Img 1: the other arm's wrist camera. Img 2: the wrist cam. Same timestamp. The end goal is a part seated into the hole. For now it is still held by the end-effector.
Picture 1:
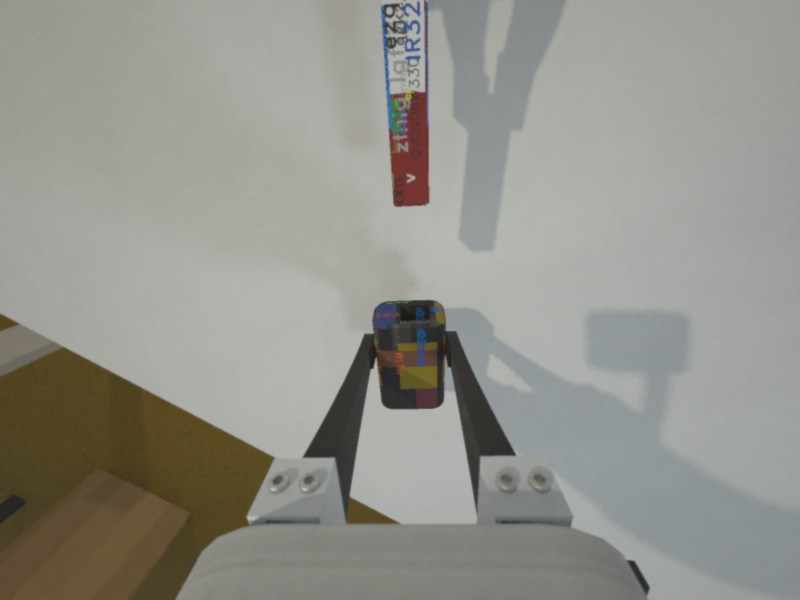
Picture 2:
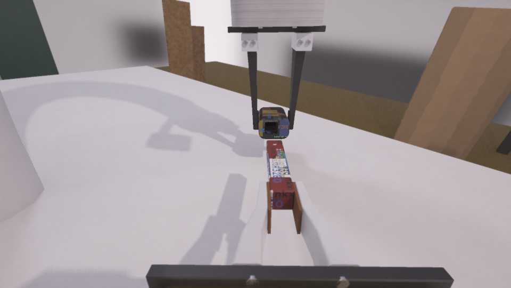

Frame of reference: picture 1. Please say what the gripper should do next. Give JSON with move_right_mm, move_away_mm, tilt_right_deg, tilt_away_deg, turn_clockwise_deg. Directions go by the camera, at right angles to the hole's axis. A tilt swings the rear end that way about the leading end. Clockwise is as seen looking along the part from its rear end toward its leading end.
{"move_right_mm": 0.0, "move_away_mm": 0.0, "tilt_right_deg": 0, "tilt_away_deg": 0, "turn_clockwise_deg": 0}
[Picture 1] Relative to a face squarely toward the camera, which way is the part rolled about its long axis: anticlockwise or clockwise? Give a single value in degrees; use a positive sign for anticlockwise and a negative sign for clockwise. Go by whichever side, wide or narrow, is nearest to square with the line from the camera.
0
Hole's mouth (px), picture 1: [415, 312]
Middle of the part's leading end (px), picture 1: [411, 202]
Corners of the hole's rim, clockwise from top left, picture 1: [400, 305], [429, 304], [431, 320], [399, 321]
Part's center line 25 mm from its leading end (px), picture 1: [409, 140]
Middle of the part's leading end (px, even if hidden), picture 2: [274, 146]
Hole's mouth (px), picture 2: [271, 128]
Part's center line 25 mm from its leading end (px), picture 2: [275, 158]
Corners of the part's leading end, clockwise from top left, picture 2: [267, 140], [281, 140], [280, 153], [267, 153]
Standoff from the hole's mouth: 57 mm
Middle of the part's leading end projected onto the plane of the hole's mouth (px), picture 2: [271, 128]
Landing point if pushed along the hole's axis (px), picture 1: [415, 312]
